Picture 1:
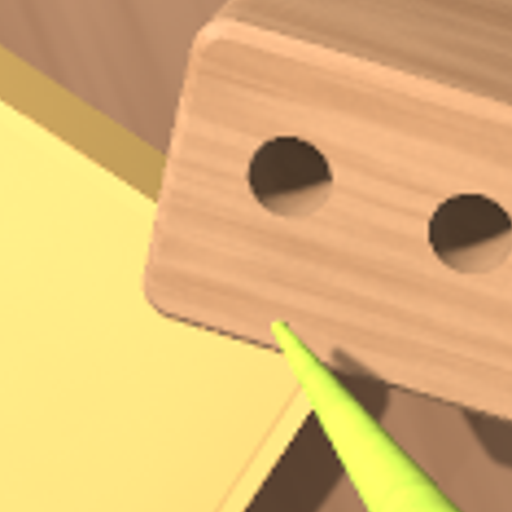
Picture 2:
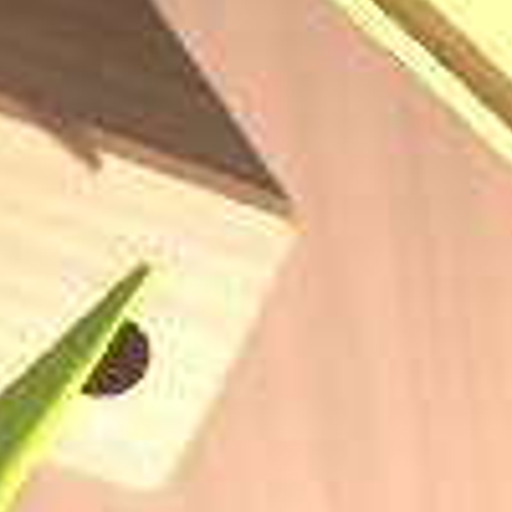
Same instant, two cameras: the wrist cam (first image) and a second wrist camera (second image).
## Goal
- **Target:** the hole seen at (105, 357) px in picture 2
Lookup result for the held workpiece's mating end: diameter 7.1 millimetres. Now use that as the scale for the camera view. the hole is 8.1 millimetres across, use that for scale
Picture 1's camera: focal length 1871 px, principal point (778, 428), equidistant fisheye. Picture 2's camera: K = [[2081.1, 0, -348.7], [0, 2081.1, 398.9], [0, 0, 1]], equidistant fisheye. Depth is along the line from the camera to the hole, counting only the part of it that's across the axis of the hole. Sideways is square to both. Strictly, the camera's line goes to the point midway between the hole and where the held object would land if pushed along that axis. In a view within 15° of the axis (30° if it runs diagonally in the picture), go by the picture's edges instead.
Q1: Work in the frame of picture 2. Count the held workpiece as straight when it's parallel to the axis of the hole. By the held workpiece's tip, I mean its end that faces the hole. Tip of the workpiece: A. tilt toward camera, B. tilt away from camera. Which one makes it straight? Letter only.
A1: A

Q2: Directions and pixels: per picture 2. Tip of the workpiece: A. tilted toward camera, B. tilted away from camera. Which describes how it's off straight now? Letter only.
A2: B

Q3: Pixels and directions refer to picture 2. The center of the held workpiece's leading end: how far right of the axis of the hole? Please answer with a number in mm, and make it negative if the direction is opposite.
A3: 5.9

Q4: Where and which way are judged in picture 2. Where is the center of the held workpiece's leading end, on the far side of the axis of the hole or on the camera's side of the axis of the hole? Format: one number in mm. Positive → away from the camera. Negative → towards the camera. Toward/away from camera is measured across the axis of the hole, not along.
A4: -10.2

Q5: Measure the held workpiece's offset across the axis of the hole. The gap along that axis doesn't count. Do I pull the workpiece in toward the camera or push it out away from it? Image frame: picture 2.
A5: Push it out away from the camera, 10.2 mm.

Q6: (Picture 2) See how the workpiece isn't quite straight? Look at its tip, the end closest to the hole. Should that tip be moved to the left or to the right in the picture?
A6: Left

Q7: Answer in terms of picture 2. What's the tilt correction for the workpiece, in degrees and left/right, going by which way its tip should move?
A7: 25.9° left
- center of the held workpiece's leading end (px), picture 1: (279, 327)
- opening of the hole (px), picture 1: (289, 177)
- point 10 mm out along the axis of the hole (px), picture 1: (263, 219)
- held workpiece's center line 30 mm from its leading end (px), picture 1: (384, 475)
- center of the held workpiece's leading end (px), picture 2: (144, 271)
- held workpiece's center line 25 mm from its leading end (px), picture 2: (39, 397)
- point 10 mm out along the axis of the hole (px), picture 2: (128, 413)
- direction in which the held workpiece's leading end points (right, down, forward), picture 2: [0.50, -0.41, 0.76]
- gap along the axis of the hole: 7.3 mm
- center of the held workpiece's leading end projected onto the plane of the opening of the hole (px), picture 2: (126, 234)
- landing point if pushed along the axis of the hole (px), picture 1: (297, 294)

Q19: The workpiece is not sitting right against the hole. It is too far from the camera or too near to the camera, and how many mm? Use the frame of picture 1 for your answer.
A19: Too far from the camera, by 10.0 mm.
